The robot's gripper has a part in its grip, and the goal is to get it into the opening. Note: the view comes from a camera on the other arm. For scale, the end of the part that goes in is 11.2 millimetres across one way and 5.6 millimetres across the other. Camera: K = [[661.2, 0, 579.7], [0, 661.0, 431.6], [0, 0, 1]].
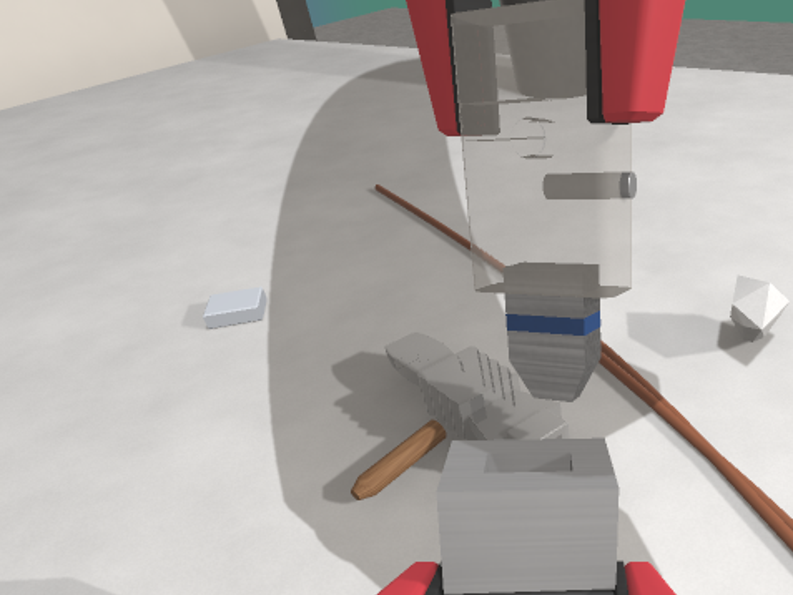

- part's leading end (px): (556,396)
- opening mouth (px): (528,462)
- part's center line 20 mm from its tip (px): (550,249)
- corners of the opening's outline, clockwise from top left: (486,454), (570,452), (573,471), (483,473)
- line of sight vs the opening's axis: 67 degrees
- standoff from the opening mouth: 10.4 mm
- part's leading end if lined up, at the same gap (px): (527,394)
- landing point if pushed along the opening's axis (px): (557,465)
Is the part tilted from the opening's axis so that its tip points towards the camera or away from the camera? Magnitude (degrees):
1 degree away
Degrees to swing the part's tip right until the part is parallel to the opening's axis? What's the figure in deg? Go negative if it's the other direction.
-2
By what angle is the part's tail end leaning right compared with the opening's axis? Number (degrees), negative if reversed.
-2
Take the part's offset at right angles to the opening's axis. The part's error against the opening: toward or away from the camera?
Toward
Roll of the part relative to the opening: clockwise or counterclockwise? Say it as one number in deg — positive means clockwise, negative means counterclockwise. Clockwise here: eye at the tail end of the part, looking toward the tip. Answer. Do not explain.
27
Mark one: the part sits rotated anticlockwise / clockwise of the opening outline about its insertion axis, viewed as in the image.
clockwise
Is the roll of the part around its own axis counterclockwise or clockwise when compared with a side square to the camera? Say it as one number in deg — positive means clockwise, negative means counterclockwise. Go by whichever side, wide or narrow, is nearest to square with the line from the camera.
26
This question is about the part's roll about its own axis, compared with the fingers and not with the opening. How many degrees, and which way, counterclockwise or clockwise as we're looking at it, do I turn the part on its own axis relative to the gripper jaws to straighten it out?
19 degrees clockwise
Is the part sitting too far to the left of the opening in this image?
No
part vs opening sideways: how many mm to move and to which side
4.1 mm, left
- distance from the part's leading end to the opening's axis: 4.3 mm
